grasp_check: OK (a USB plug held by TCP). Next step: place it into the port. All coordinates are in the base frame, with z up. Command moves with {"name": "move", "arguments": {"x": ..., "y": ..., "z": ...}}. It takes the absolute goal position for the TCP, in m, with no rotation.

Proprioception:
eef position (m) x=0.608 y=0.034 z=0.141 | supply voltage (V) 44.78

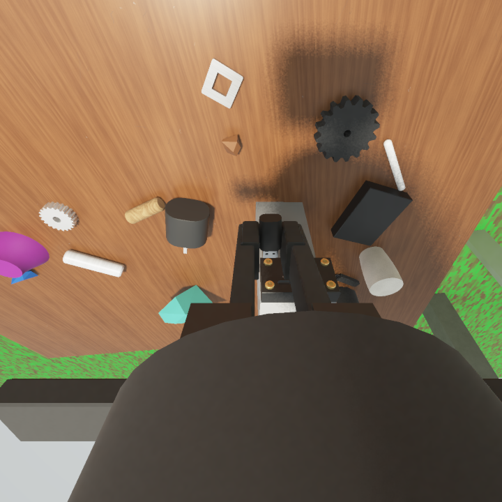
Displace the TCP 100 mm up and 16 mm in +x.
{"name": "move", "arguments": {"x": 0.624, "y": 0.034, "z": 0.241}}
